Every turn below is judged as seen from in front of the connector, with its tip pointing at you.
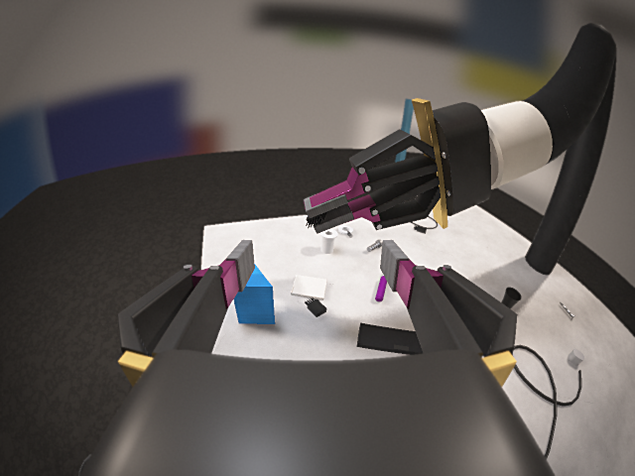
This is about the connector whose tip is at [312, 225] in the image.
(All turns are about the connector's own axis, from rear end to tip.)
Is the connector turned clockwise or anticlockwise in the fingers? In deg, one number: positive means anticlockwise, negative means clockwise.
+11

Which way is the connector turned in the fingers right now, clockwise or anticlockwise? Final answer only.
Anticlockwise
